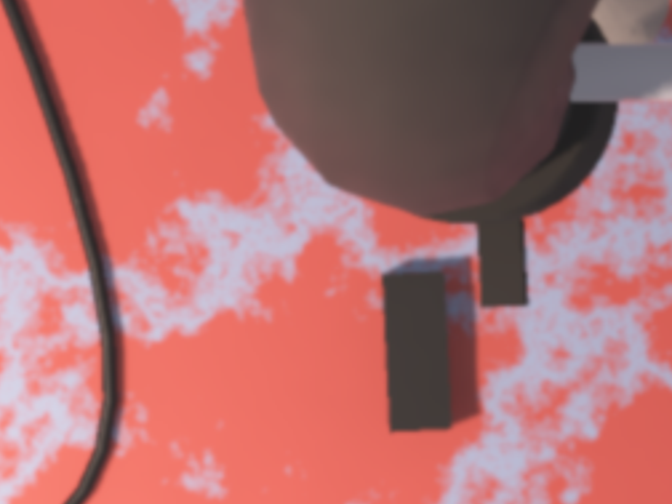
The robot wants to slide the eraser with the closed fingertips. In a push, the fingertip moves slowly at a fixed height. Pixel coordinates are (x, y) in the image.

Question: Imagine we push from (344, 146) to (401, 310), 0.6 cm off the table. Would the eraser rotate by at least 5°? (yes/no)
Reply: no
